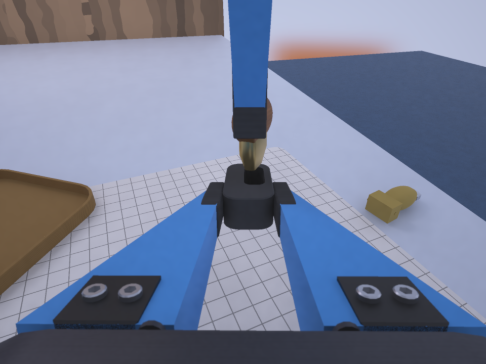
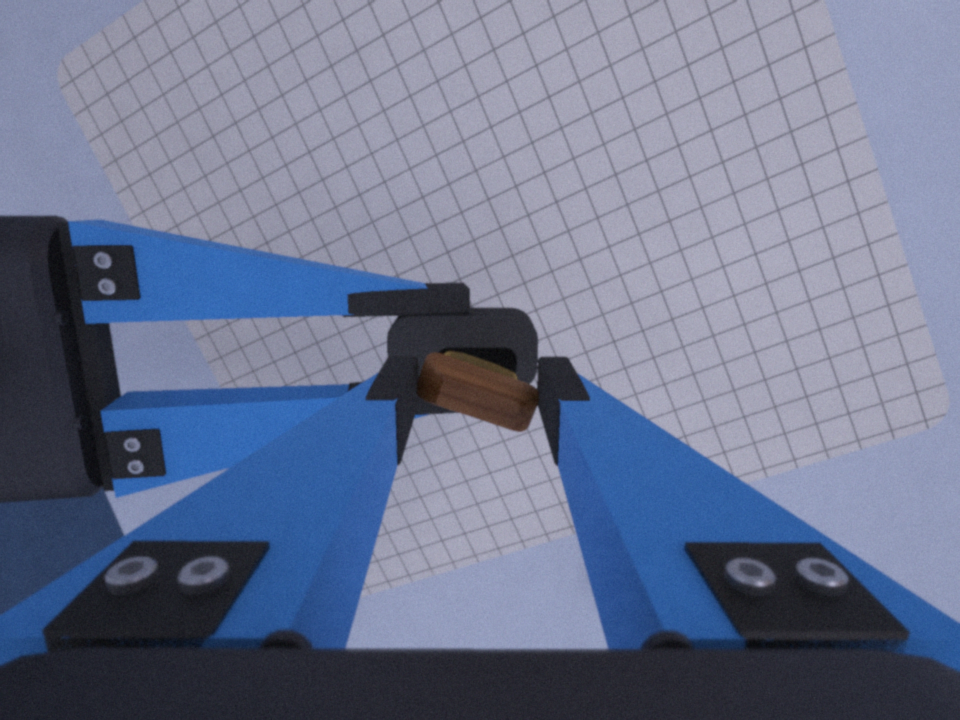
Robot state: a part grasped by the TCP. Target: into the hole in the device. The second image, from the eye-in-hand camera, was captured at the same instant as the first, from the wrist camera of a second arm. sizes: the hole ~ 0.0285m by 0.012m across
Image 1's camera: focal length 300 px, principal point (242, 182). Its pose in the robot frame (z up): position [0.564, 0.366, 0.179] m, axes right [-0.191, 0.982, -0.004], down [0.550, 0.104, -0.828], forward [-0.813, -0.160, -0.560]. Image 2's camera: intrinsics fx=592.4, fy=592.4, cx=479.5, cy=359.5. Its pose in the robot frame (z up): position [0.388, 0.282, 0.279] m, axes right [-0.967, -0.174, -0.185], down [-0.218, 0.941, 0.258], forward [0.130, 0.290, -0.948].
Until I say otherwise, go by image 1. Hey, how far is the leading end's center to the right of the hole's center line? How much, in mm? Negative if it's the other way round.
-0.4

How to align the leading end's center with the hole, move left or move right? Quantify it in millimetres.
0.4 mm right

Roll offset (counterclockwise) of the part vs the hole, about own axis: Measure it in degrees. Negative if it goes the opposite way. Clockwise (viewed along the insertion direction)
-19.6

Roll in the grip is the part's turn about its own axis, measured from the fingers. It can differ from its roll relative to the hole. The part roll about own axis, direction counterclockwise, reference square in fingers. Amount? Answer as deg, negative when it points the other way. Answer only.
-19.4
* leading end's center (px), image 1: (253, 165)
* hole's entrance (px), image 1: (254, 175)
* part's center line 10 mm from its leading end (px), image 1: (253, 149)
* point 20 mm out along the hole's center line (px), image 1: (254, 142)
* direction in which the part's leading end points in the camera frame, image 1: [0.01, 0.92, 0.39]
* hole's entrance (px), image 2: (476, 363)
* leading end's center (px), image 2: (477, 367)
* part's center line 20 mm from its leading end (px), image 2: (477, 384)
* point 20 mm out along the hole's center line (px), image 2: (476, 380)
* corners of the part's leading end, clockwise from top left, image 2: (457, 351), (503, 367), (497, 383), (451, 367)
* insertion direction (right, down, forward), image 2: [-0.01, -0.25, 0.97]
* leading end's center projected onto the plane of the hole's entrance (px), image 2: (477, 362)
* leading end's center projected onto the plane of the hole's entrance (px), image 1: (253, 174)
